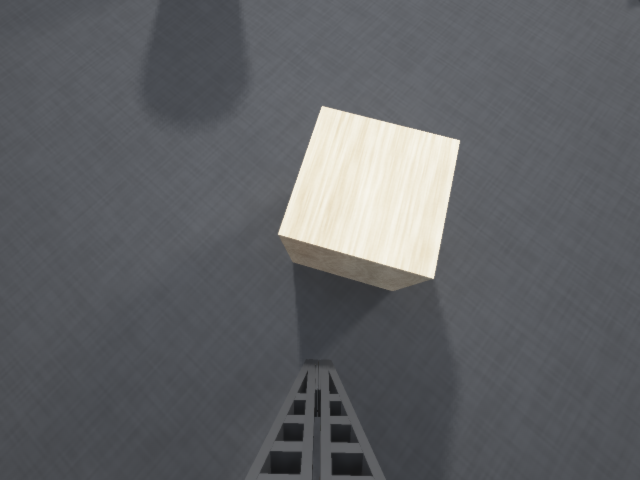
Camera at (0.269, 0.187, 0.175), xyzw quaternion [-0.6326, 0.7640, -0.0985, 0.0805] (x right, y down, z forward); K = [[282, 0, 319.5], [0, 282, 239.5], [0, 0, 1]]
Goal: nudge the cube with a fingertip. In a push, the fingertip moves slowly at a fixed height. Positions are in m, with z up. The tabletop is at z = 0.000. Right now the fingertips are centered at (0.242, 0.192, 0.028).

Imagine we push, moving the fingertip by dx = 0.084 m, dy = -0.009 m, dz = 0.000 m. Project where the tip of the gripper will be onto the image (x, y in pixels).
(306, 208)

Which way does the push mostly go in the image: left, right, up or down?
up

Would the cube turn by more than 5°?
Yes.

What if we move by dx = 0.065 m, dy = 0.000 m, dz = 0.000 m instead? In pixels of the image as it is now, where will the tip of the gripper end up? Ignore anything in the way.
(295, 243)

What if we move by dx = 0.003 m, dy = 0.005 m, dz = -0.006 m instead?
(307, 365)

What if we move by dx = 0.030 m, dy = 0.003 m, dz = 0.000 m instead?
(301, 310)
